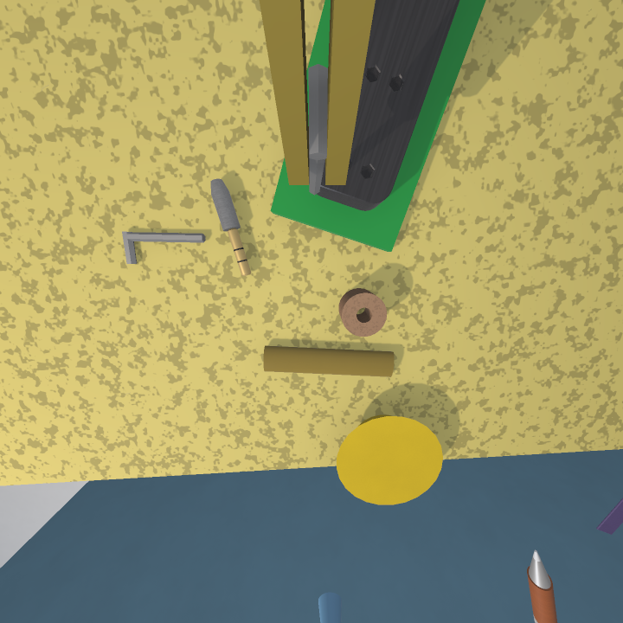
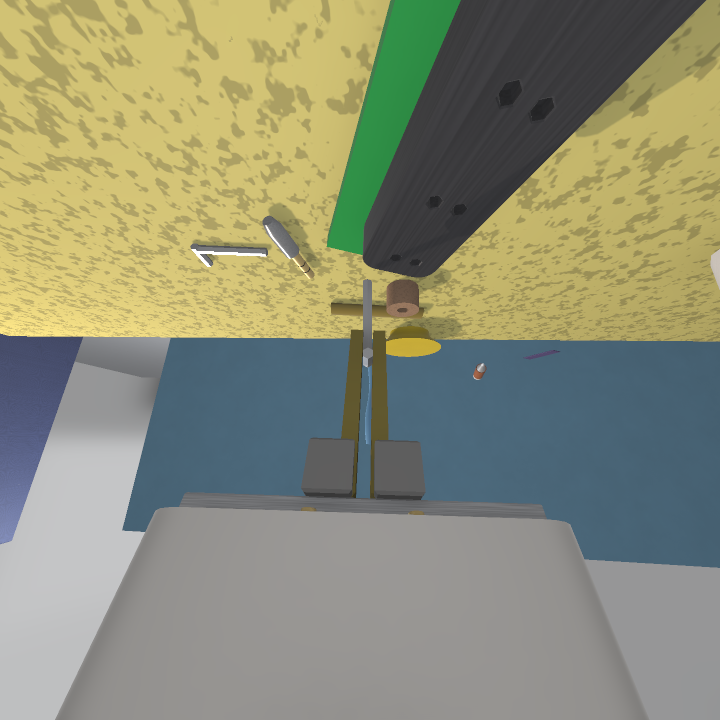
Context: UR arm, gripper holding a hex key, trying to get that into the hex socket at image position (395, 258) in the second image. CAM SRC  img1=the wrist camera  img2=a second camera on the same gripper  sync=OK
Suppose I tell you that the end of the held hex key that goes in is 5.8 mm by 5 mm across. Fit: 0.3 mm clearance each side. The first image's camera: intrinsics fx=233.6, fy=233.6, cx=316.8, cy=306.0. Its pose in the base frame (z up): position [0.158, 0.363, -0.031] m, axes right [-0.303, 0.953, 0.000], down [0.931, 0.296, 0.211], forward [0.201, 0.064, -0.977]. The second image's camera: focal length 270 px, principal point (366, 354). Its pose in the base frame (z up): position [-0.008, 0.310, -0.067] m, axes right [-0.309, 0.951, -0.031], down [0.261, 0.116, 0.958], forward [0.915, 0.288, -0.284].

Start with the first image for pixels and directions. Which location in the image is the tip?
(314, 188)
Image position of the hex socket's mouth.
(345, 163)
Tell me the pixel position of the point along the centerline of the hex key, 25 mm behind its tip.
(315, 172)
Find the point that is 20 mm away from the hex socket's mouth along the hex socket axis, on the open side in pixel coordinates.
(350, 144)
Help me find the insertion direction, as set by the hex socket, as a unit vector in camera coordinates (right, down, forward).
[0.00, -0.21, 0.98]
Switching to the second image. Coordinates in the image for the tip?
(367, 281)
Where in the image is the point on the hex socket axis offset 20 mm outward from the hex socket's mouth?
(395, 290)
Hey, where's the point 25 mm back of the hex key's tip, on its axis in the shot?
(367, 320)
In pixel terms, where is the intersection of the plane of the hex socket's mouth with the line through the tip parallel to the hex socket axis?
(367, 271)
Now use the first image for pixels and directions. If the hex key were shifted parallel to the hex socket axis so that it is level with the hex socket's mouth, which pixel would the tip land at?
(314, 192)
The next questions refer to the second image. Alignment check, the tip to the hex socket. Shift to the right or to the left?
right
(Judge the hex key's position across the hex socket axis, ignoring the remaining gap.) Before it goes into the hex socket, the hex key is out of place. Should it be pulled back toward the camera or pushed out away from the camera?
Pulled back
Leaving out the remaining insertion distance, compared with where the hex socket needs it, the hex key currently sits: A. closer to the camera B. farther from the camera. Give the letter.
B
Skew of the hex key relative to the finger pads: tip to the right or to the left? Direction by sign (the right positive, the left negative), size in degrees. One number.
-2
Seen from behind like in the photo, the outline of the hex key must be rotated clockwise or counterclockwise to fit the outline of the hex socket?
clockwise
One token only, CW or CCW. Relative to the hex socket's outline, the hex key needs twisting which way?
CW
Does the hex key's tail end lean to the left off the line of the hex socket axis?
no
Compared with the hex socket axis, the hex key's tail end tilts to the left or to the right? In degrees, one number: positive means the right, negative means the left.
+2
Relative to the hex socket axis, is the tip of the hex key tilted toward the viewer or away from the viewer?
toward
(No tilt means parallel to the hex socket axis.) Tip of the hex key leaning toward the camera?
Yes
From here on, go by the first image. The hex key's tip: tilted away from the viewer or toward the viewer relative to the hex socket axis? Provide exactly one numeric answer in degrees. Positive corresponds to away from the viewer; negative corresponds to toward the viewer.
+1
